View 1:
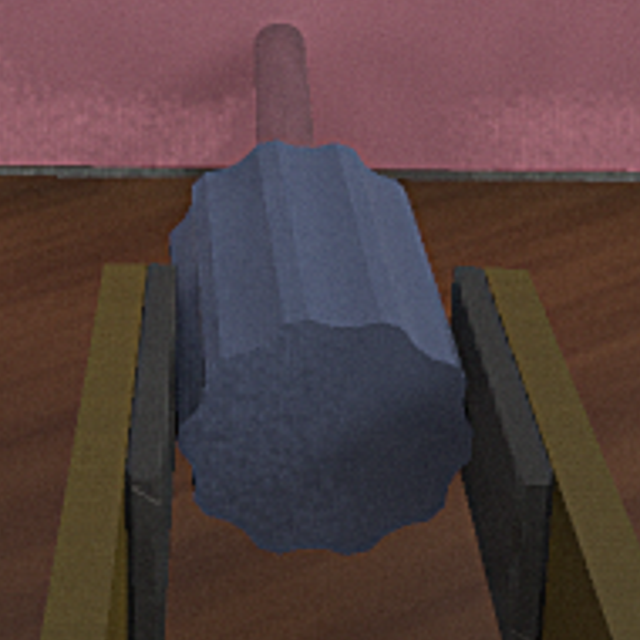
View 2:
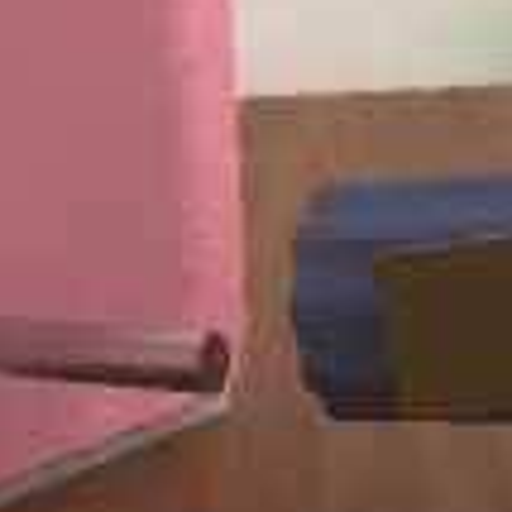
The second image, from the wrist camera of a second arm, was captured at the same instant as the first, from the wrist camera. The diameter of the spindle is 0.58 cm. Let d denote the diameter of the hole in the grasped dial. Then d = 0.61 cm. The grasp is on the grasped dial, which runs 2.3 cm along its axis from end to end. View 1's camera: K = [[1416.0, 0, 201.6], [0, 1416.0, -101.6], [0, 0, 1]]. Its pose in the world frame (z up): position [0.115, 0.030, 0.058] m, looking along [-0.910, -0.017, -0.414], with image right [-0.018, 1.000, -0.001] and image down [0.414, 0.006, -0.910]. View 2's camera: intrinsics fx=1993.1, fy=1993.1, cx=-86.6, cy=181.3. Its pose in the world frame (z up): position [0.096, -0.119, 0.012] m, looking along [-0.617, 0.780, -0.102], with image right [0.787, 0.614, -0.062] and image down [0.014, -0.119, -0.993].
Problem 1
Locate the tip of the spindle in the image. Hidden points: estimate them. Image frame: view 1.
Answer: (290, 216)
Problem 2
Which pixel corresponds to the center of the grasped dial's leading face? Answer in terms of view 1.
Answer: (293, 246)
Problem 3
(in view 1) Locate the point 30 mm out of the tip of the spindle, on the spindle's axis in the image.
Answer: (305, 466)
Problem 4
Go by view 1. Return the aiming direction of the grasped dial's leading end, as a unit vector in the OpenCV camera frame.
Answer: [-0.04, -0.36, 0.93]
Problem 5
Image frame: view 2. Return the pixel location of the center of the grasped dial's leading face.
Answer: (338, 298)
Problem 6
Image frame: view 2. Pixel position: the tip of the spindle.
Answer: (214, 363)
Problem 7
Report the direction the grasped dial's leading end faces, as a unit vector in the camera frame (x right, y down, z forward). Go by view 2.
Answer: [-0.82, 0.05, 0.57]
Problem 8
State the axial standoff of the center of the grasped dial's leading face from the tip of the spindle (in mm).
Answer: 12.7
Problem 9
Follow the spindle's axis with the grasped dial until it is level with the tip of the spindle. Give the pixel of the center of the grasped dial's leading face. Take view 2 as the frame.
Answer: (208, 291)
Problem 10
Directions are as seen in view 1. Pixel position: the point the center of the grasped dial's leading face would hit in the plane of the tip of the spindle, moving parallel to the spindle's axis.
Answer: (287, 157)
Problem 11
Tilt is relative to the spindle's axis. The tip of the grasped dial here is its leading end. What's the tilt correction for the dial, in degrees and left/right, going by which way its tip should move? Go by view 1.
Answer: 4° right
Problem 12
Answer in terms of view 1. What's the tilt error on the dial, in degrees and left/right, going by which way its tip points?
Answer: 4° left
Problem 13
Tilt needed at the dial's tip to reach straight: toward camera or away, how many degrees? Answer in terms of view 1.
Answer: Toward, 3°
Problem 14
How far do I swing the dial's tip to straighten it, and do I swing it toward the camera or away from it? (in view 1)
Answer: 3°, toward the camera
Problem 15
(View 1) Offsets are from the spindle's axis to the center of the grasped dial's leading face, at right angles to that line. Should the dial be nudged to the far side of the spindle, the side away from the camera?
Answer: Yes
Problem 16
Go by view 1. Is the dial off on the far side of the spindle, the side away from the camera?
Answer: No
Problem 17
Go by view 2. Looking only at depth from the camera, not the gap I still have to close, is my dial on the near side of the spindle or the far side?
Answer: It's on the near side.
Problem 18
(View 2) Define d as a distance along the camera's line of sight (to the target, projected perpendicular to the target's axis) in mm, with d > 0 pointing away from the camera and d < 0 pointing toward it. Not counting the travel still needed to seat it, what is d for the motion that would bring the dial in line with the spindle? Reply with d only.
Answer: 1.7
